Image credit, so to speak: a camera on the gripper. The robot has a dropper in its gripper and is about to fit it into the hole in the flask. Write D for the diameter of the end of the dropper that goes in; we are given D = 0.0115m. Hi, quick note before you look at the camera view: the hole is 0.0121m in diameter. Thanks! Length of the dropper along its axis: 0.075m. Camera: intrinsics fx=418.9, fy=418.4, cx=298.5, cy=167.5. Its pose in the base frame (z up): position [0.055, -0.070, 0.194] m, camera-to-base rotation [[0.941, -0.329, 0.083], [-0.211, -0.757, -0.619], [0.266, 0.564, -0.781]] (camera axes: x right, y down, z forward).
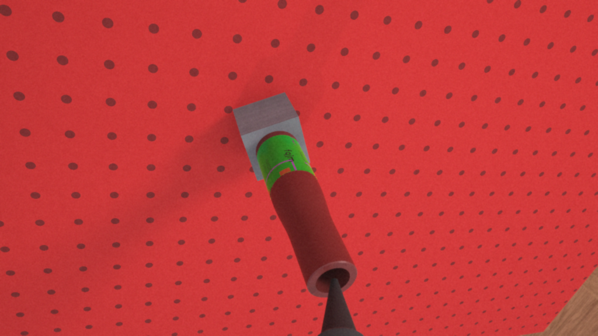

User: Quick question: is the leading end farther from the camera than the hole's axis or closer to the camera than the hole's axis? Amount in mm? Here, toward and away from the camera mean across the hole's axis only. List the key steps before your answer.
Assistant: Leading end at (334, 280), hole at (332, 280)
Gap along the axis ≈ 1.4 mm
Pushed straight in, it lands at (332, 277)
Its miss has a component of 3.2 px closer to the camera
Scale that way ≈ 1.84 px/mm
Offset = 3.2 / 1.84 = 1.7 mm
Final answer: closer, 1.7 mm
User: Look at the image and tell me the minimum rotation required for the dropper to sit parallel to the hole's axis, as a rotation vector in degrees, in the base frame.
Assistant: [4, 15, 0]
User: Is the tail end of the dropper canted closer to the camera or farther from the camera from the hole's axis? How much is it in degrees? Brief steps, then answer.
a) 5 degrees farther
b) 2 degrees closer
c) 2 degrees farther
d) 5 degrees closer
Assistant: Leading end at (334, 280)
10 mm back along its center line: (336, 306)
If it were straight, that would be at (345, 305)
The difference has a component of 1.5 px closer to the camera
At about 1.84 px/mm, that's 1.5 / 1.84 = 0.8 mm
Its tail end leans asin(0.8 / 10) = 5° that way, so its leading end points farther from the camera
Final answer: d
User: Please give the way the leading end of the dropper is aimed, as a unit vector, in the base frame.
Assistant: [0.26, -0.06, -0.96]
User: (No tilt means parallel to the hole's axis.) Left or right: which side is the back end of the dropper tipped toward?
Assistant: Left
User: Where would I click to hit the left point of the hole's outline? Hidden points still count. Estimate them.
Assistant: (316, 287)
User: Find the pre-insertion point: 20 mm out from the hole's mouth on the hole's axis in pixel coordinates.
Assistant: (355, 333)
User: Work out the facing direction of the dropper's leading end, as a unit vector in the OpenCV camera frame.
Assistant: [0.00, -0.58, 0.81]
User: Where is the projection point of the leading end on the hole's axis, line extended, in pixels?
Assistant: (334, 284)
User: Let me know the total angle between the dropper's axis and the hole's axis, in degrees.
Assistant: 15 degrees
